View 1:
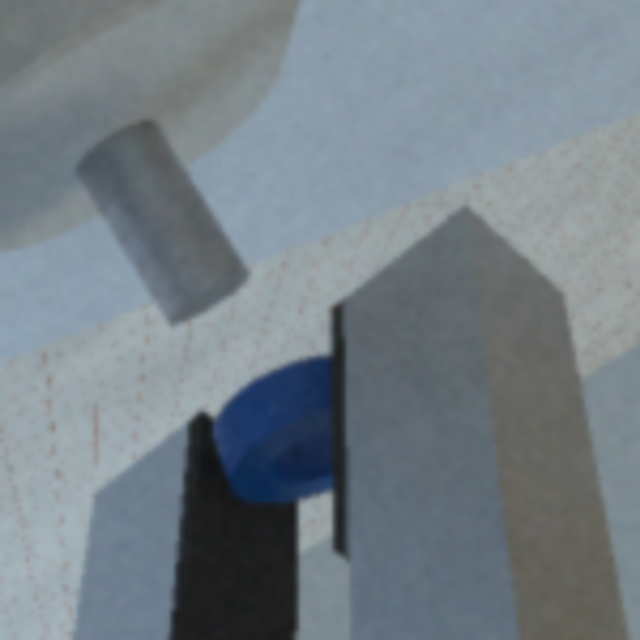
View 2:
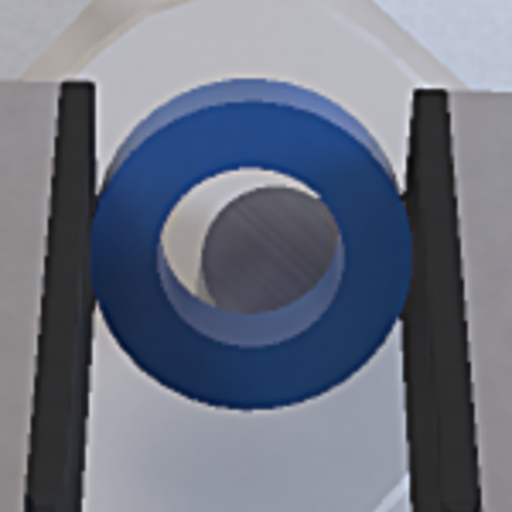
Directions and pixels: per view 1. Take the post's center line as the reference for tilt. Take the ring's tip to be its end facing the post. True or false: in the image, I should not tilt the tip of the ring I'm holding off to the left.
False
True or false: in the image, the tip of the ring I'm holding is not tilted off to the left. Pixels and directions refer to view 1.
True
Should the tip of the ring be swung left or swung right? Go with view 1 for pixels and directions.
It should be swung left.
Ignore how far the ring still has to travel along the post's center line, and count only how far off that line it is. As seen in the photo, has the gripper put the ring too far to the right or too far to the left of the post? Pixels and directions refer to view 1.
It has put it too far to the right.
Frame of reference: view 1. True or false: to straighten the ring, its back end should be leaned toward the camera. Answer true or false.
false
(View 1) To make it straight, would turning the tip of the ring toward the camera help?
Yes
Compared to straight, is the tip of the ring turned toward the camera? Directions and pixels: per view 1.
No
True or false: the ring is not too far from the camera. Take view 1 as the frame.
True
